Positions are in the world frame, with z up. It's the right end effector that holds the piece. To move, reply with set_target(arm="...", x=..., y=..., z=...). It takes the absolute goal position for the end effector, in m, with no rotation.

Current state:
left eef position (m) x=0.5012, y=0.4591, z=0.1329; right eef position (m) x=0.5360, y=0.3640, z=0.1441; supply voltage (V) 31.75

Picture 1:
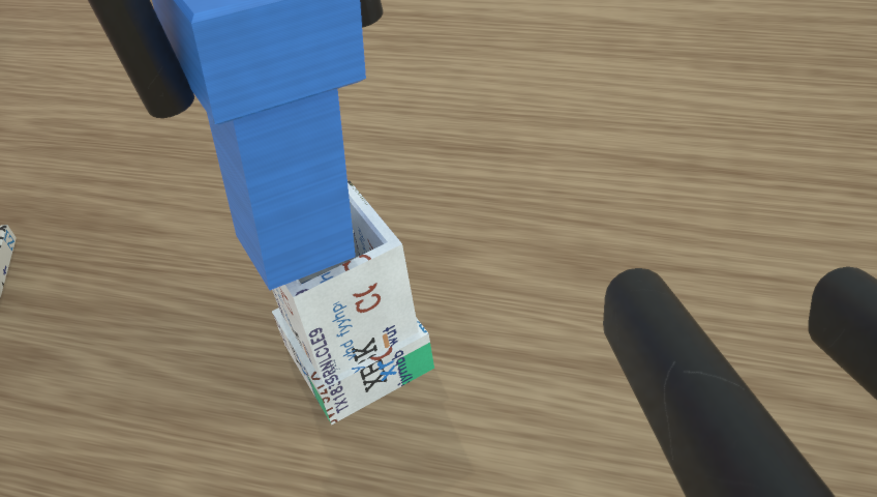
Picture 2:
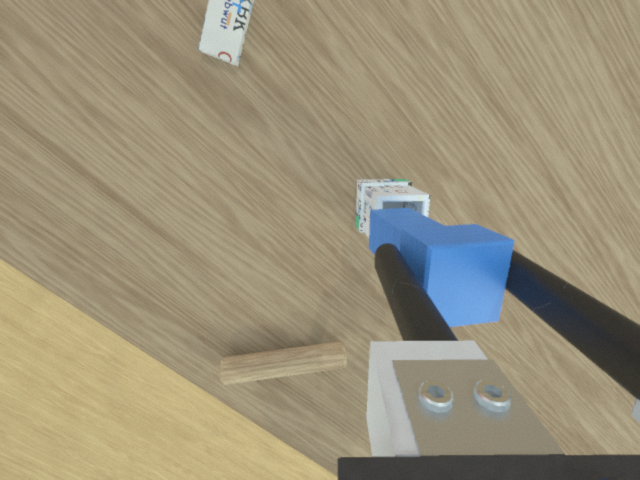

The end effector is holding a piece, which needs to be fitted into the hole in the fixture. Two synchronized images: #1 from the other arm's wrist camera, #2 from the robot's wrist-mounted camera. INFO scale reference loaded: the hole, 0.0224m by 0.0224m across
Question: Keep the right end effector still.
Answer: set_target(arm="right", x=0.5360, y=0.3640, z=0.1441)
